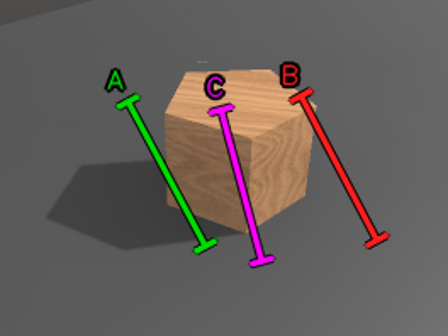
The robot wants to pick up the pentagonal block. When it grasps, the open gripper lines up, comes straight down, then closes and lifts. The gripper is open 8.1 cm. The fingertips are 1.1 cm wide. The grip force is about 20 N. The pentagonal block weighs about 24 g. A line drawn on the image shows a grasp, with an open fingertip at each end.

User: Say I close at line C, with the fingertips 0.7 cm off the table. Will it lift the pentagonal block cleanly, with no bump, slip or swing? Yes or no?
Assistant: Yes
